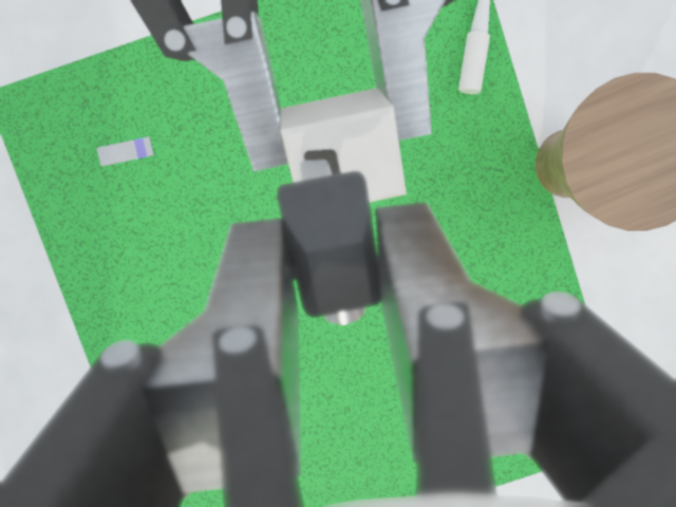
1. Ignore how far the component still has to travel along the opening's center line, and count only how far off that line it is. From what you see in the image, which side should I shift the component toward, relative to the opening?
The right
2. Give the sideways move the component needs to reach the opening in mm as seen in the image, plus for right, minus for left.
+2.2 mm
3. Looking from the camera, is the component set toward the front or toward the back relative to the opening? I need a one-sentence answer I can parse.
It is set toward the back.
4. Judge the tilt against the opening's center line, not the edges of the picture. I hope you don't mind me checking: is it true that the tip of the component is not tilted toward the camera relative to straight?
No
